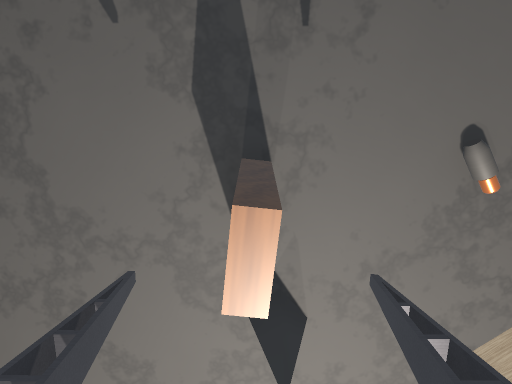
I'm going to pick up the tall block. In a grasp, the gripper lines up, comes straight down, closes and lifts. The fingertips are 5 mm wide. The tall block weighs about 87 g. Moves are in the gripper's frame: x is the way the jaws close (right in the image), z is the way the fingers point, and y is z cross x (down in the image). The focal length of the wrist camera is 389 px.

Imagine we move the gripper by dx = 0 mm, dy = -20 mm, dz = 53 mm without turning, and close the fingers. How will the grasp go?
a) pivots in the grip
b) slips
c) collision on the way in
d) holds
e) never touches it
d

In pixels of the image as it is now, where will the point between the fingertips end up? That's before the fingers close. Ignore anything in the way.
(254, 198)

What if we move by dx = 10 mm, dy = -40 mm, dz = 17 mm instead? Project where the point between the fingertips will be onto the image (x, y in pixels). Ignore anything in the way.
(277, 177)

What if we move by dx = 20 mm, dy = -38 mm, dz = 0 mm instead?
(305, 191)

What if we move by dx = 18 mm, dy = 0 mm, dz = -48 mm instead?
(310, 353)
